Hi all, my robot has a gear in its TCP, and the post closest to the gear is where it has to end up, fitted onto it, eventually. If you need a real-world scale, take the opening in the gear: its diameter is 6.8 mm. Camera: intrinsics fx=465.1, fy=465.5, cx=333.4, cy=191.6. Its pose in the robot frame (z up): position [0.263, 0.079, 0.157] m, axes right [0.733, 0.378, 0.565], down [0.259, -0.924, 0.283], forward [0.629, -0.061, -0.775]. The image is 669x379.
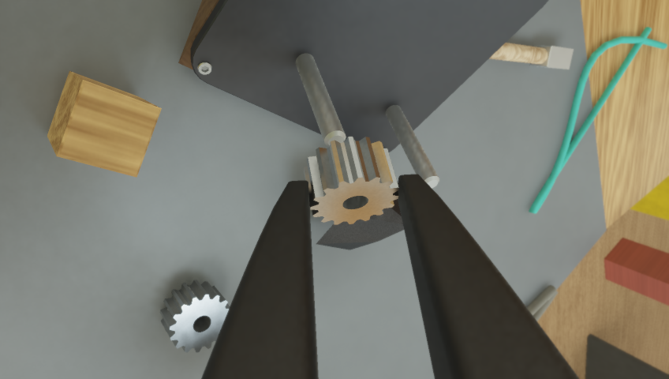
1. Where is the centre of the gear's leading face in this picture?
(346, 163)

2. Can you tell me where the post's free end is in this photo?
(335, 141)

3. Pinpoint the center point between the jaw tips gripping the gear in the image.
(353, 187)

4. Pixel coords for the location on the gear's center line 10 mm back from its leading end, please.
(353, 195)

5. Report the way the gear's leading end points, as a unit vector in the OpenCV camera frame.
[-0.18, -0.84, 0.51]

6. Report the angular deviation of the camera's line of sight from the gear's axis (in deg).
56

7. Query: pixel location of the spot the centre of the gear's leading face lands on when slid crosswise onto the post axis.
(345, 165)

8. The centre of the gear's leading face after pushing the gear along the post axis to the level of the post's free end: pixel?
(337, 140)

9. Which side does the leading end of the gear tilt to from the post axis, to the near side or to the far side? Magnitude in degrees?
7° to the near side

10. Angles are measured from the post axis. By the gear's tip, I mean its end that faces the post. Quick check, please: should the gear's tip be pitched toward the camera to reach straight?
No

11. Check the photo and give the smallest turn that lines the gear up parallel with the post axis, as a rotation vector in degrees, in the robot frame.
[-9, -1, -1]

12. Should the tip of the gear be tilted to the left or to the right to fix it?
The tip should be tilted to the left.

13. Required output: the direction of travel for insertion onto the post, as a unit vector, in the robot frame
[0.00, 0.55, -0.83]

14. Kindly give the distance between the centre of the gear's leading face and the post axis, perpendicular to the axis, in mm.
0.5
